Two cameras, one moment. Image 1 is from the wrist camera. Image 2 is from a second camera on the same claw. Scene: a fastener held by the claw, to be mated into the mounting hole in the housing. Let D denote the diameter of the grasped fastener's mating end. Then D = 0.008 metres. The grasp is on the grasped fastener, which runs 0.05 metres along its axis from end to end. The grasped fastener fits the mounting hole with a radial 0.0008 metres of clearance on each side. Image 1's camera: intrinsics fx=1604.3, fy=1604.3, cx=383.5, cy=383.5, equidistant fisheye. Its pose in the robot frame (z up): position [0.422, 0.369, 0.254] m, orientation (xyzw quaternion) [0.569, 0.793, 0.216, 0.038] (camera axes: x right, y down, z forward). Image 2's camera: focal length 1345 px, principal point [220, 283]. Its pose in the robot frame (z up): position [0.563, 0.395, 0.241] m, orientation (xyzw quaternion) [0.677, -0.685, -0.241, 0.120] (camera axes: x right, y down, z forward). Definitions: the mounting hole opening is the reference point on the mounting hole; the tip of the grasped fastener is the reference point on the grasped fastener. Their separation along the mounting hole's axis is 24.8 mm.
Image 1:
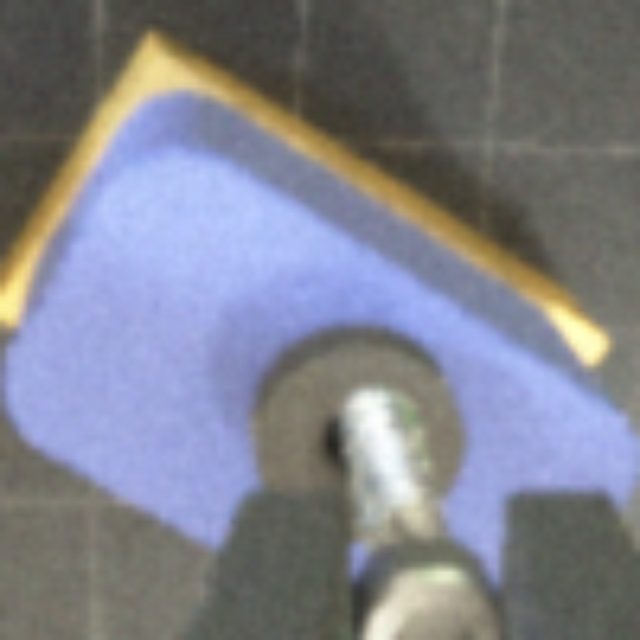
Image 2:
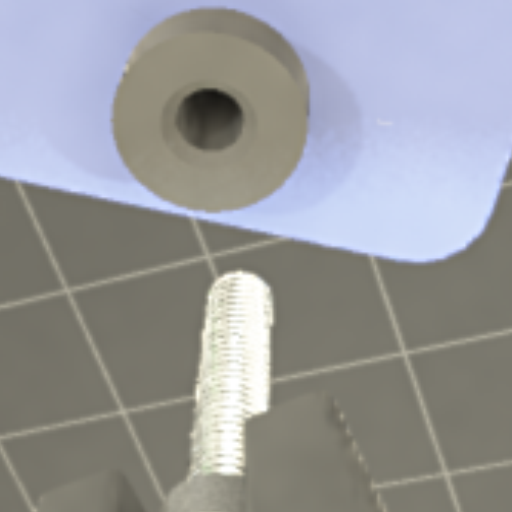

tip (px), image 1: [377, 419]
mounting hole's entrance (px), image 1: [360, 448]
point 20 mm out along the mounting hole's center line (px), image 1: [379, 515]
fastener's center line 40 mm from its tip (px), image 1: [419, 587]
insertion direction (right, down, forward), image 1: [-0.12, -0.35, 0.93]
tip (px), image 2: [240, 297]
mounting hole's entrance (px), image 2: [208, 125]
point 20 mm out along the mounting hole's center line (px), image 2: [194, 192]
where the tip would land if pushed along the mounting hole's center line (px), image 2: [252, 206]
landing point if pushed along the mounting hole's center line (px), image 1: [354, 345]
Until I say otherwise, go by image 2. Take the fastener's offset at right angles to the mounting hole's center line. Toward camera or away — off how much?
11.1 mm away from the camera.
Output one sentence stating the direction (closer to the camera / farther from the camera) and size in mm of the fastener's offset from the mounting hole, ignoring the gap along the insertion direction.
The fastener is 11.1 mm farther from the camera.
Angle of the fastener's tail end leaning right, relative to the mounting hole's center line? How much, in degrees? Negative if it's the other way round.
2
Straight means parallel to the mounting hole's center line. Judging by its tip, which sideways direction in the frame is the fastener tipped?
Left
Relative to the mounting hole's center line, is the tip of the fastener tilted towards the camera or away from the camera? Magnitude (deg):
0°
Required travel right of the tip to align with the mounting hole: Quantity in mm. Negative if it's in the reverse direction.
-7.9
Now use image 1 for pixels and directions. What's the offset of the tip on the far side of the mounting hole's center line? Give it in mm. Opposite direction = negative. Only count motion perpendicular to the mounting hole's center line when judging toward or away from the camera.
-13.4
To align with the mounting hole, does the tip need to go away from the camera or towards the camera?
away
